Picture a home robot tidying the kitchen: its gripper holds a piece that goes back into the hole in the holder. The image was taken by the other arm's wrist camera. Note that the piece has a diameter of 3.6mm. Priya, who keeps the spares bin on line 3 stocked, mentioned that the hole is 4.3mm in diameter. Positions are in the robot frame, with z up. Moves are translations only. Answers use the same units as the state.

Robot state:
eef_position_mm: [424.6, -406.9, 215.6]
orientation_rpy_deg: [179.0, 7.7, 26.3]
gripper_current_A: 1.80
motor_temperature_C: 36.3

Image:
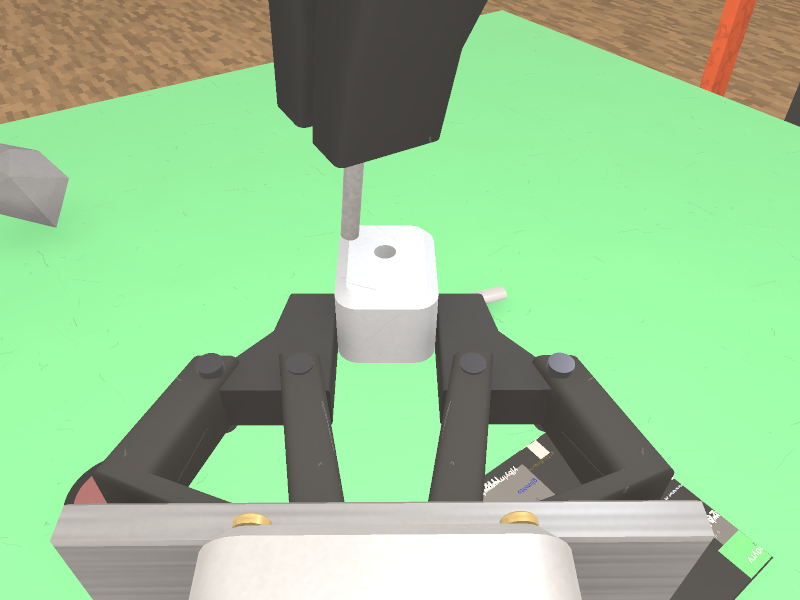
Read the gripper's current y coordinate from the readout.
-406.9

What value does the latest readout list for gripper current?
1.80 A
